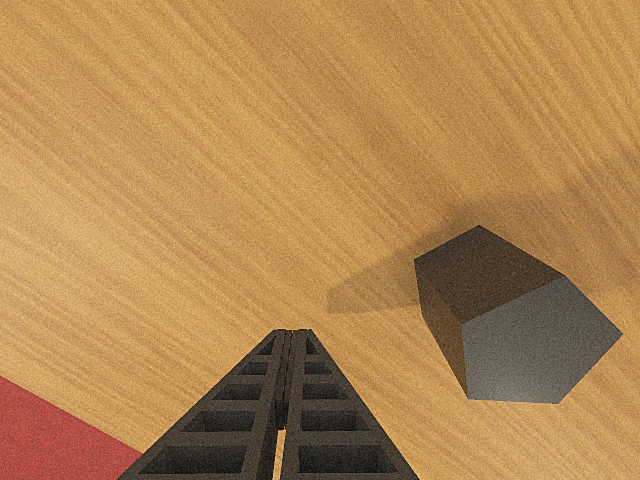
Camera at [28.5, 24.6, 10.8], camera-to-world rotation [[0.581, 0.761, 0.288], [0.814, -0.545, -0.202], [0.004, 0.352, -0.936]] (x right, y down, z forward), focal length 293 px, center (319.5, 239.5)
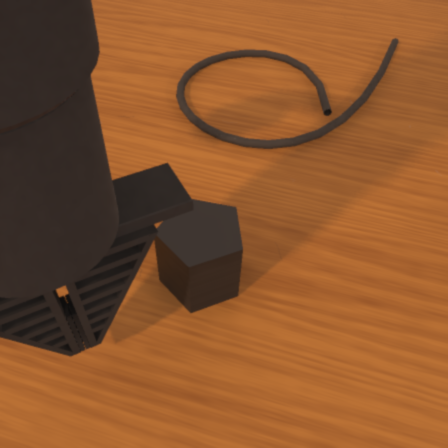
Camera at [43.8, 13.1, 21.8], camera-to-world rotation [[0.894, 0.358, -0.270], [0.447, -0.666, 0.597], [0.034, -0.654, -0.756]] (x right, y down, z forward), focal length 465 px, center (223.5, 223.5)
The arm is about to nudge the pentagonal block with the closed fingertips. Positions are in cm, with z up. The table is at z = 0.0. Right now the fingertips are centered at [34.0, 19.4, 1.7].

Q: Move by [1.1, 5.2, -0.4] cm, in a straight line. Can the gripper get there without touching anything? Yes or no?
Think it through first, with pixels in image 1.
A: Path of the gripper's tip: [292, 341] to [424, 286]
Height above the table: 1.7 cm to 1.3 cm
After 3.4 cm, a finger hits the pentagonal block at [462, 335].
Answer: No

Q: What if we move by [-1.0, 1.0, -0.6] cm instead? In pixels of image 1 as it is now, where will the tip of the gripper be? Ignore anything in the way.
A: [300, 300]
